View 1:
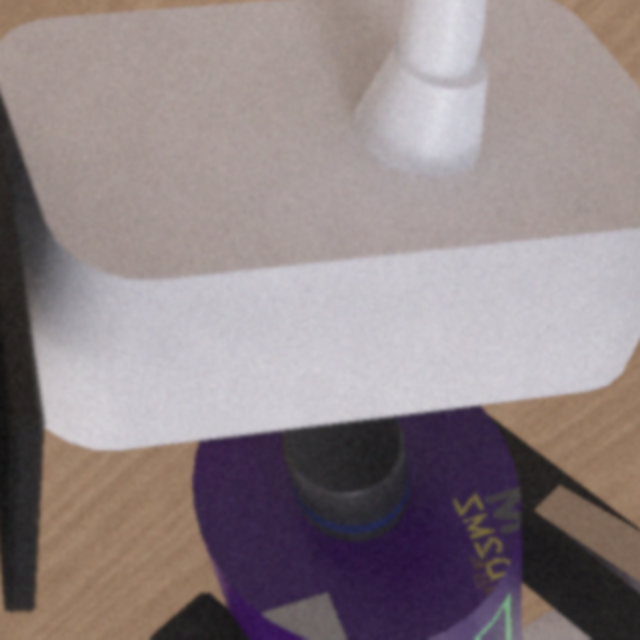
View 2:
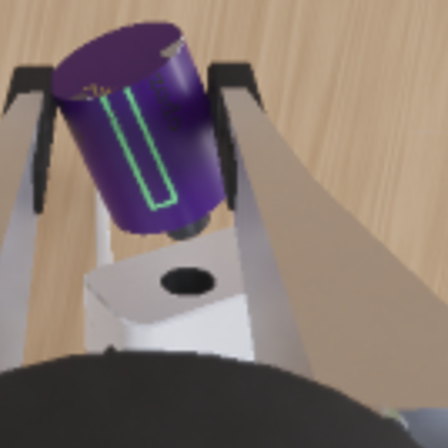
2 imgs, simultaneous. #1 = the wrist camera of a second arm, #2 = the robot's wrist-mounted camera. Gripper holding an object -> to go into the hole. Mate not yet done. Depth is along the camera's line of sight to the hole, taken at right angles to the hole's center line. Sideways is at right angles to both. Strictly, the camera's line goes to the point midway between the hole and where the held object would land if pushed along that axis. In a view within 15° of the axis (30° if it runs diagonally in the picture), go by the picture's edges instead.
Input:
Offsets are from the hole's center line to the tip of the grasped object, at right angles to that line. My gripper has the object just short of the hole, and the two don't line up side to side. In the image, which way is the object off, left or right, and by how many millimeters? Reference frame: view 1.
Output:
Right, 2.0 mm
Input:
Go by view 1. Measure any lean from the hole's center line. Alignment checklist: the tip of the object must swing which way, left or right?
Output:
right
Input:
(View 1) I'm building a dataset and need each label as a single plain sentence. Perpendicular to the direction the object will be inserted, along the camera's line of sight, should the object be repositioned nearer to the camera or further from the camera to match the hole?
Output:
It should be repositioned further from the camera.
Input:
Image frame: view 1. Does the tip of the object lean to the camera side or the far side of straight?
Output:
It leans to the camera side, by 17°.
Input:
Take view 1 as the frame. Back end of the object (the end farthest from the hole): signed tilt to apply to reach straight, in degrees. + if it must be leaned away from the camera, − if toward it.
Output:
-17°
